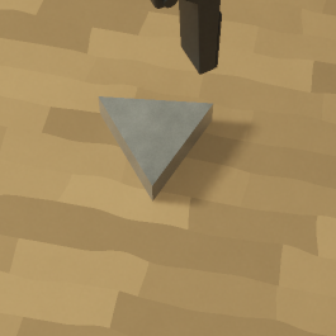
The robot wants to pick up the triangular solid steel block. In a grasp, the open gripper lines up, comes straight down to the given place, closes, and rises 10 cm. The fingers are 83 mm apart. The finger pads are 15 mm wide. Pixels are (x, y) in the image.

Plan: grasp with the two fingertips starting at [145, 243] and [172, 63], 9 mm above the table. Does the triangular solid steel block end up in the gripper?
Yes
